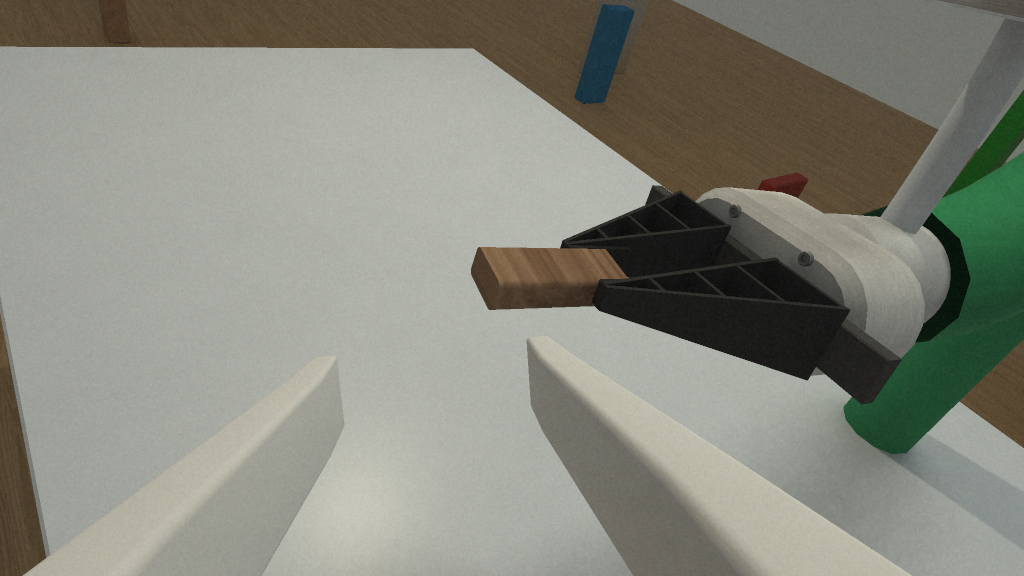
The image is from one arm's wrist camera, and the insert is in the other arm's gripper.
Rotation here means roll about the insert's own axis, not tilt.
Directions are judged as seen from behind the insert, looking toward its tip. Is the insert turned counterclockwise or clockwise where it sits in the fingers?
Counterclockwise

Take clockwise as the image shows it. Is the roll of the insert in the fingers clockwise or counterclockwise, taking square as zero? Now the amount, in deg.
Clockwise, 8°

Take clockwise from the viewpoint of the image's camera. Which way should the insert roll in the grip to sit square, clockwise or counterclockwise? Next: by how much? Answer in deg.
Counterclockwise, 8°

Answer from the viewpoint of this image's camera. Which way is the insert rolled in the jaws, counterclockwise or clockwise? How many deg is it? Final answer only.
Clockwise, 8°
